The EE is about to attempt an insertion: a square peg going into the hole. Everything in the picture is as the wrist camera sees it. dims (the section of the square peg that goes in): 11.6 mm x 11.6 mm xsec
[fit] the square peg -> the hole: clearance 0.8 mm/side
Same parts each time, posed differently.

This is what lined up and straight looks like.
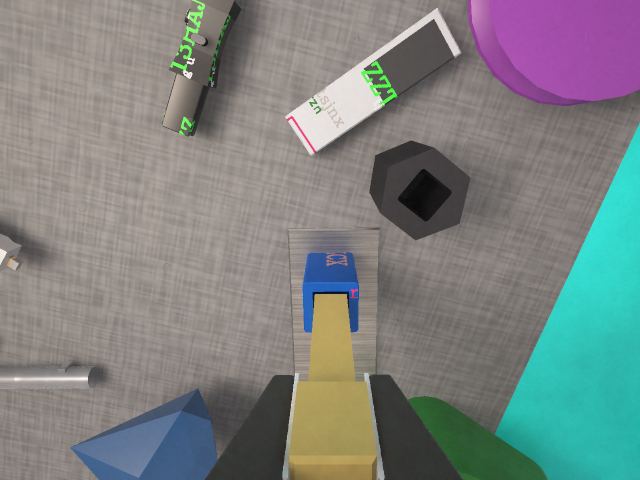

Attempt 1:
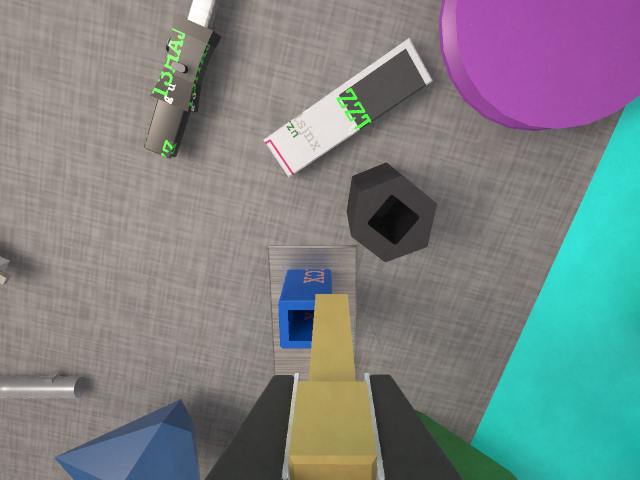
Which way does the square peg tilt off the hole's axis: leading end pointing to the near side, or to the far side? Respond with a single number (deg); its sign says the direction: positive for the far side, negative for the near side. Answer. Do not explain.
0

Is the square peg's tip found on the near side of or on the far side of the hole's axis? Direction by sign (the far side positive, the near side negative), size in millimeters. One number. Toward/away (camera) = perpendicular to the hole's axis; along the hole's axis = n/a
-9.4

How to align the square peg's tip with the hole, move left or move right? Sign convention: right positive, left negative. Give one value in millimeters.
-9.5

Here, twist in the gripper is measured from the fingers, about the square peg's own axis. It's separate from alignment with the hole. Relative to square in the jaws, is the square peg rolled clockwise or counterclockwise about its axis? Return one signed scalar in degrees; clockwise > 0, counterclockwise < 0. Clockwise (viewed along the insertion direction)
0
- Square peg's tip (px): x=331, y=308
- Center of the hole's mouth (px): x=305, y=325
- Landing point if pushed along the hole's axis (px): x=331, y=304

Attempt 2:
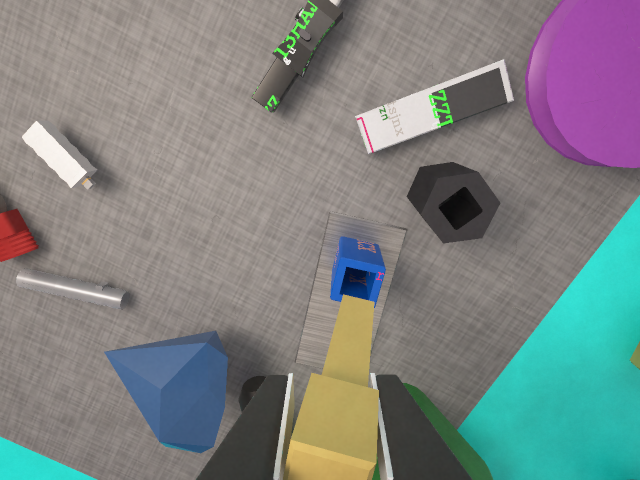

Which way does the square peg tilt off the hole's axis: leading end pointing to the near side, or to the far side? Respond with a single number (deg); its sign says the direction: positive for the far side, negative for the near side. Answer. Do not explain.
2

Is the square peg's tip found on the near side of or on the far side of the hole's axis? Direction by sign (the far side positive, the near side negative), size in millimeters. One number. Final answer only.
-0.7

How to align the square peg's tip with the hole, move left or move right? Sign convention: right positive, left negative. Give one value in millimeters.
1.7

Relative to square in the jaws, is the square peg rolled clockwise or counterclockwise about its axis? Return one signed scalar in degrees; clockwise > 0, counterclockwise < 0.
12
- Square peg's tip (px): x=355, y=312
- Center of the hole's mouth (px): x=357, y=283
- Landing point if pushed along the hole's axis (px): x=353, y=282

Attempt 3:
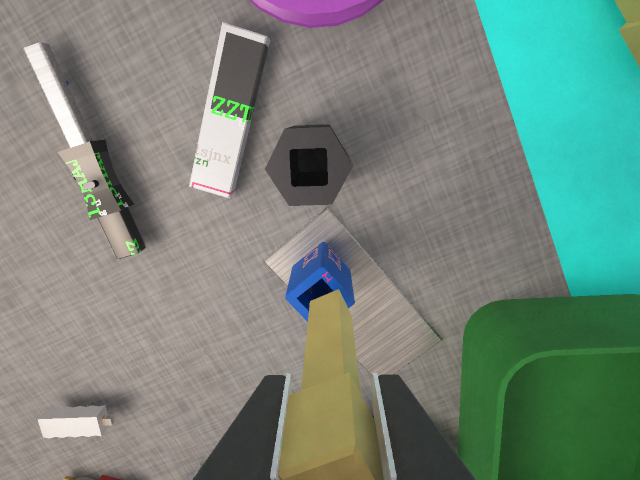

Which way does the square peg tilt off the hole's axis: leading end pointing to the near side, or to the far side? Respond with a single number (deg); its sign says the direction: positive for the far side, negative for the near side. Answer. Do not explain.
0

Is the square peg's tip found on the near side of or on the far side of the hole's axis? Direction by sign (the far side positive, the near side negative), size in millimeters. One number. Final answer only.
-1.9

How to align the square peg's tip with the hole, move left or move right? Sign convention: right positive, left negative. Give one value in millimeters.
-4.2

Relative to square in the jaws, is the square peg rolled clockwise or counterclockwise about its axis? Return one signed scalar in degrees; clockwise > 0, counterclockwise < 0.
-24
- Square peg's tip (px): x=330, y=308
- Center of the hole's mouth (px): x=320, y=300
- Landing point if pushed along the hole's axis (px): x=330, y=295

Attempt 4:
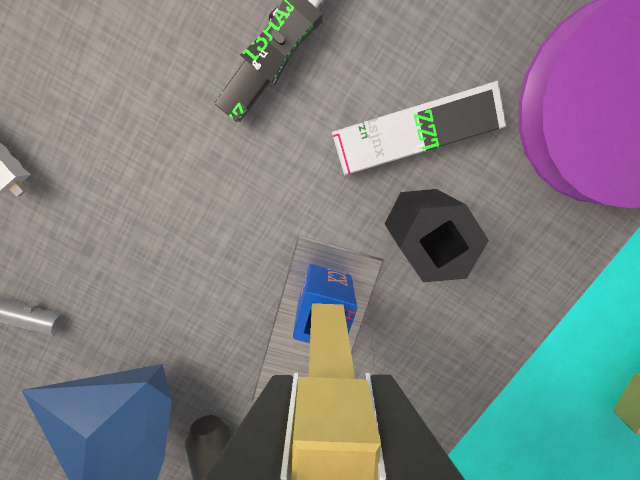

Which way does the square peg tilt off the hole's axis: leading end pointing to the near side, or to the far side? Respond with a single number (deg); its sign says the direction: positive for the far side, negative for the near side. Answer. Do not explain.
3

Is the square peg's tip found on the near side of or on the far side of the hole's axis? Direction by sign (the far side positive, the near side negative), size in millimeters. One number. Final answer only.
-3.1

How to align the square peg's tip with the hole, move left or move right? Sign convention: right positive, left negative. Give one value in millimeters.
-0.8

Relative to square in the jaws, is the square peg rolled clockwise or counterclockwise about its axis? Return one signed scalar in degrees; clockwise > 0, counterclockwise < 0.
4
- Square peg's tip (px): x=326, y=318
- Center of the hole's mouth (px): x=324, y=322
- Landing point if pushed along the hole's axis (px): x=326, y=315

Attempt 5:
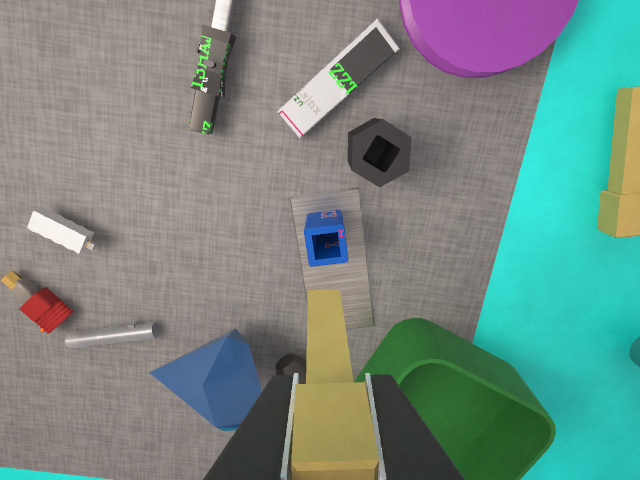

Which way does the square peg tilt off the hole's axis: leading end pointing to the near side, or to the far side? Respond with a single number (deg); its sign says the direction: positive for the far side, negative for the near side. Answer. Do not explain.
-2

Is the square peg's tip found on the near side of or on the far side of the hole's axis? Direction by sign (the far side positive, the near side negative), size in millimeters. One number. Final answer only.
2.5

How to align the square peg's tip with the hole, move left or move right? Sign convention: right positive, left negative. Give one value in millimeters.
1.0

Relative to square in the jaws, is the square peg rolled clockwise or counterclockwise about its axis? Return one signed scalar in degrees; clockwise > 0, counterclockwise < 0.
0
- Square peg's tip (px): x=324, y=304
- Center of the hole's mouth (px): x=326, y=246
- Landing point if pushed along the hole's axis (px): x=324, y=250

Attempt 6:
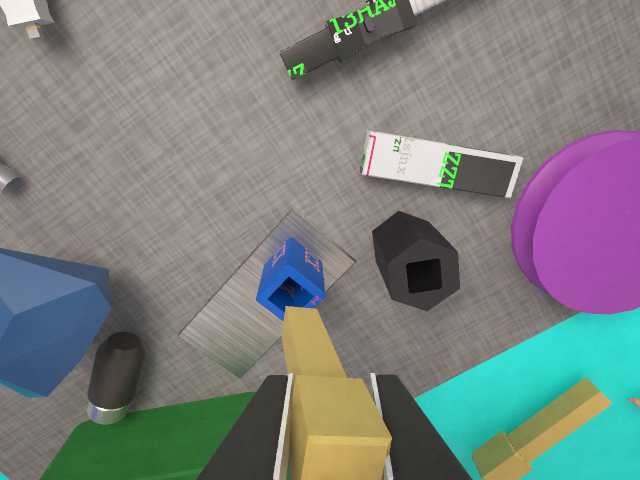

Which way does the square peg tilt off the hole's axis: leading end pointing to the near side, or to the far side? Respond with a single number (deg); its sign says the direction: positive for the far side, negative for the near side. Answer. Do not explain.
9

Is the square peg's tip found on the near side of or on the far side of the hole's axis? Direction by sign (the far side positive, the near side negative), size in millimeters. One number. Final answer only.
3.1

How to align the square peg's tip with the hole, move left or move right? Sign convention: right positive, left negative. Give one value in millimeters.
-3.7

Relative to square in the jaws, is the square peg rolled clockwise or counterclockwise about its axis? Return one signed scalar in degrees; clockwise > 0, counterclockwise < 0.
10
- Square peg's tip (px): x=299, y=322
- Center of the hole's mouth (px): x=290, y=297
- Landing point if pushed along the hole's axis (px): x=299, y=305
